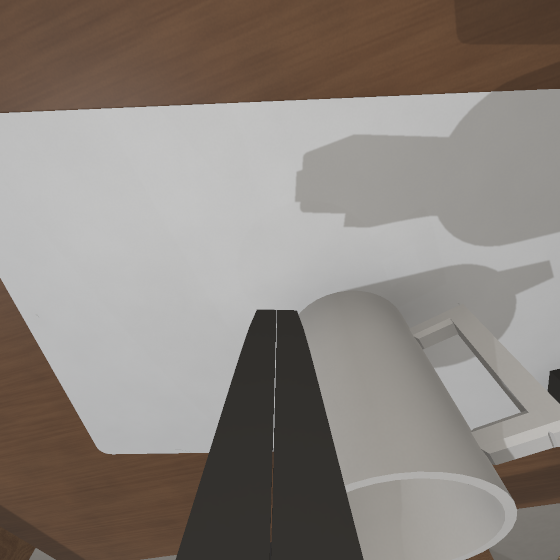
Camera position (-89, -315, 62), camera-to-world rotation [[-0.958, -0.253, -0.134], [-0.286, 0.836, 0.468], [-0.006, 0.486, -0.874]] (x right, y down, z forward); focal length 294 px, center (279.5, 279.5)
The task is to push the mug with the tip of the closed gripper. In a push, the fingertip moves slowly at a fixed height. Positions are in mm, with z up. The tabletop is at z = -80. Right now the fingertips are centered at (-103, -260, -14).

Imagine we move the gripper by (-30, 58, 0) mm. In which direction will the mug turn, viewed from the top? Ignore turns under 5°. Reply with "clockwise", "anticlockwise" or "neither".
anticlockwise

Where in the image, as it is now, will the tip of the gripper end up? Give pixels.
(306, 441)

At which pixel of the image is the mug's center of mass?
(374, 391)

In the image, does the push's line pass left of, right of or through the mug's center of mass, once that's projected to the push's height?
Left of it

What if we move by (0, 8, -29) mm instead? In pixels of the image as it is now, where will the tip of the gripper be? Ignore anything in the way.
(272, 292)
